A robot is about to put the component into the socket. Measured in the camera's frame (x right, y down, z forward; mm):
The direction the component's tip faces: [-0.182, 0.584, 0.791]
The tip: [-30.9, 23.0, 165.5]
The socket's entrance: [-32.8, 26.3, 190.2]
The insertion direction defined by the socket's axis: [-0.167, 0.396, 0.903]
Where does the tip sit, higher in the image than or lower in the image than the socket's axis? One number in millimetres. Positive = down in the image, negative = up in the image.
+6.9
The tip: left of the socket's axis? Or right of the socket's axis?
Left
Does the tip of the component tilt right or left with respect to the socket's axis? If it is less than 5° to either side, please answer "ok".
ok
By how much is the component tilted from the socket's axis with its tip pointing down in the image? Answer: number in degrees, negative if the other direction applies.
+13
